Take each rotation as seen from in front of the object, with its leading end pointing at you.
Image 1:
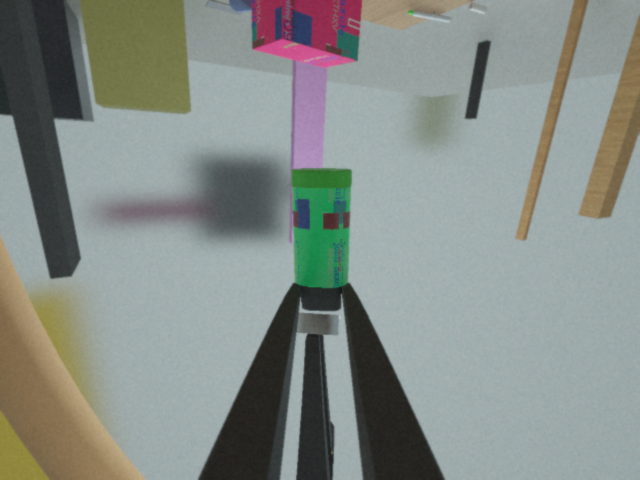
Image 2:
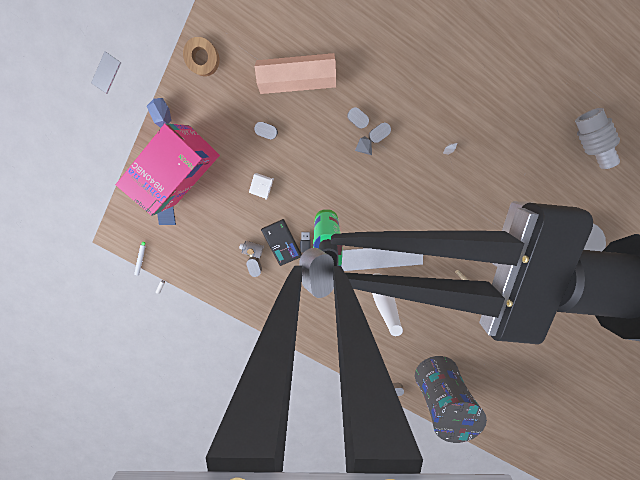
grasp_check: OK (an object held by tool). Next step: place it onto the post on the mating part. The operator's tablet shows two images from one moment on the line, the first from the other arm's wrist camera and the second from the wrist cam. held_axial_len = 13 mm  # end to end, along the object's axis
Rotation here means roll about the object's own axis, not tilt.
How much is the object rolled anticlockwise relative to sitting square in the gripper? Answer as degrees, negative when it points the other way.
-7
